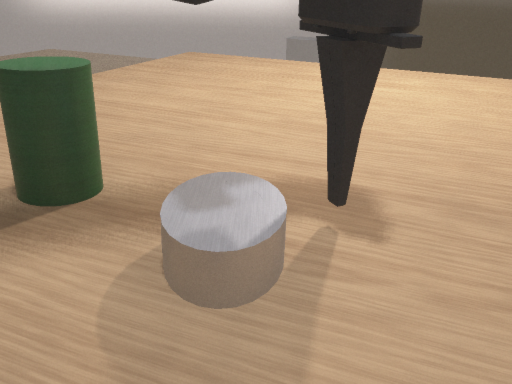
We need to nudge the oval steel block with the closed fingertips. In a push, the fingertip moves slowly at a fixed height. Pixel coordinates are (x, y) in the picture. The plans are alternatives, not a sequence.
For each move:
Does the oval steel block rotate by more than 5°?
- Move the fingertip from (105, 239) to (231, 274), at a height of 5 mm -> Yes.
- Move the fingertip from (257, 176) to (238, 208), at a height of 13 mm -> No.
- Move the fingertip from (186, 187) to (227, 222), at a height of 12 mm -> Yes.
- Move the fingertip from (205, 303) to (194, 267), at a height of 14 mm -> Yes.
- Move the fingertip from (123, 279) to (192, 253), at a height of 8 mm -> No.
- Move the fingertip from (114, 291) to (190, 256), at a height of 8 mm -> No.
